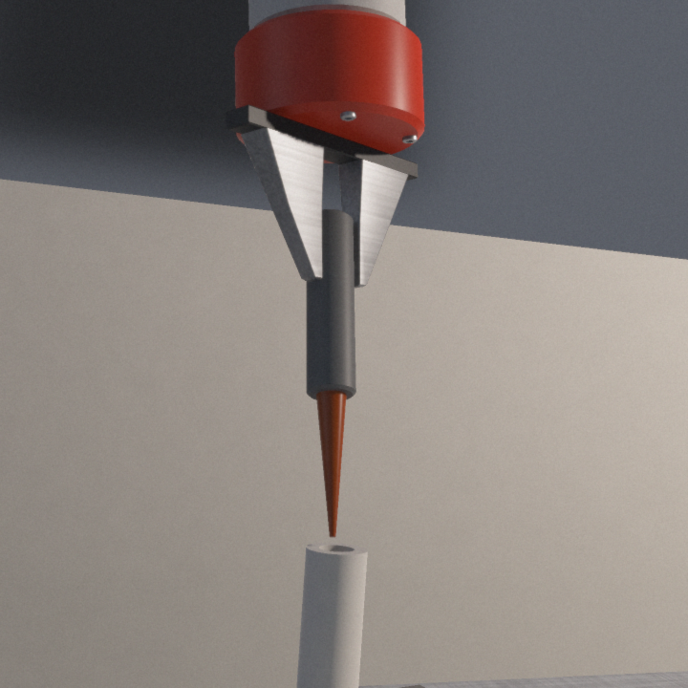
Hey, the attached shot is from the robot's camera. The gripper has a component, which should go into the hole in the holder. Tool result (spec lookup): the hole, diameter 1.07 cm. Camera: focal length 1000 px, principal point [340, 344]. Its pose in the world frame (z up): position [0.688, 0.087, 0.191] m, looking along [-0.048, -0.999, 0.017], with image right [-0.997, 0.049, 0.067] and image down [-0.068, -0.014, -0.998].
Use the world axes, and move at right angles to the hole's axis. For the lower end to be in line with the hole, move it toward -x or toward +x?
-x
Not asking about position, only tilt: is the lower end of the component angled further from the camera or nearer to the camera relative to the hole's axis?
nearer
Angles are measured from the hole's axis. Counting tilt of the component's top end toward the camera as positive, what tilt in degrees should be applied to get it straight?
20°
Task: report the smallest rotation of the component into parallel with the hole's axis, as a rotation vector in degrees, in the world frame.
[-20, -3, 0]
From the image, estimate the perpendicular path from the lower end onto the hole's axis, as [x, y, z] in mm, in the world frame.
[-1.4, 2.5, 0.0]
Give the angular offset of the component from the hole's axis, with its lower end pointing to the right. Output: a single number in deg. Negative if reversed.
+4
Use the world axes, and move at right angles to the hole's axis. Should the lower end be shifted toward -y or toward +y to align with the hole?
+y
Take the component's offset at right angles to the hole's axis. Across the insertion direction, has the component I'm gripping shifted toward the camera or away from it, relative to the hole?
It has shifted away from the camera.
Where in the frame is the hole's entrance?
[336, 548]
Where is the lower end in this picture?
[332, 536]
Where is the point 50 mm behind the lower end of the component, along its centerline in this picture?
[331, 381]
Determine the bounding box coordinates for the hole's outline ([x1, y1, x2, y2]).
[319, 545, 354, 552]
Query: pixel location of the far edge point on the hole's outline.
[337, 545]
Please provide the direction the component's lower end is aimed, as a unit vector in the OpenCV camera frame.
[0.01, 0.93, -0.36]
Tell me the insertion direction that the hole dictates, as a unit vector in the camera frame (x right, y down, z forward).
[-0.07, 1.00, -0.02]
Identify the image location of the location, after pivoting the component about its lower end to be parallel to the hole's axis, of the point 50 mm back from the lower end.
[343, 372]
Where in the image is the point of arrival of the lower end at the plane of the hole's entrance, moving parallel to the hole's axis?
[332, 546]
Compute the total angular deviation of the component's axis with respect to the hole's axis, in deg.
21°
